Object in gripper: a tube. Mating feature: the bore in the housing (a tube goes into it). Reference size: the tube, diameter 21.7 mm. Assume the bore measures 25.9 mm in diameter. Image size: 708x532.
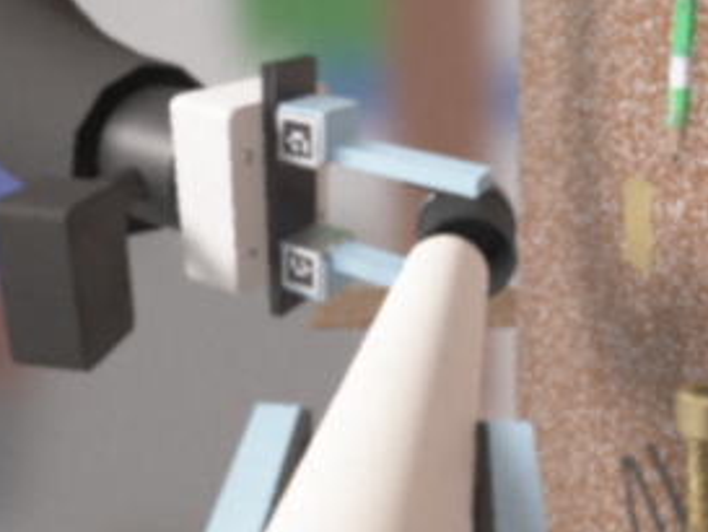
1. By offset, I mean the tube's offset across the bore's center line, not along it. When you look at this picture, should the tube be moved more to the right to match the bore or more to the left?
right

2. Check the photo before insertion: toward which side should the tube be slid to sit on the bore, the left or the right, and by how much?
The right, 6 mm

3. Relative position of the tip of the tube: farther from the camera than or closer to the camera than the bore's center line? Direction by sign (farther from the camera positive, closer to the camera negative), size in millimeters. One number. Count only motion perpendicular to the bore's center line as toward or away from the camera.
-5

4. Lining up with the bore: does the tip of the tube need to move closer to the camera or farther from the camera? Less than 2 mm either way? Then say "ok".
Farther

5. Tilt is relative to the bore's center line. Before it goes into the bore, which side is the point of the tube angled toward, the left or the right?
It's angled toward the right.

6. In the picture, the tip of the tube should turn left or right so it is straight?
left

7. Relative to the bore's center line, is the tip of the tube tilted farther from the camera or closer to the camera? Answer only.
Farther
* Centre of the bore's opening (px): x=467, y=258
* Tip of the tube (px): x=446, y=276
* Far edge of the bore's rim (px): x=468, y=297
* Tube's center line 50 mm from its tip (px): x=424, y=352
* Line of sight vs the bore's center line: 27°
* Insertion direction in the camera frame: [0.04, -0.37, 0.93]
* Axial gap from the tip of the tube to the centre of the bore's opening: 19 mm
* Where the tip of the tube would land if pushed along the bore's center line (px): x=447, y=244
